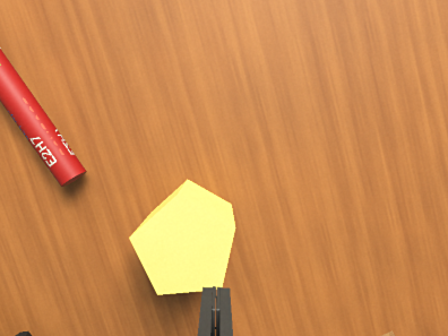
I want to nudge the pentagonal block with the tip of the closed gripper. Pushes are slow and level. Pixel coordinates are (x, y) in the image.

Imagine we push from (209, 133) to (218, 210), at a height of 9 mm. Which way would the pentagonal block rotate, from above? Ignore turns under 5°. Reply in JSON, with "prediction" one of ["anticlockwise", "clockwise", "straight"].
{"prediction": "clockwise"}
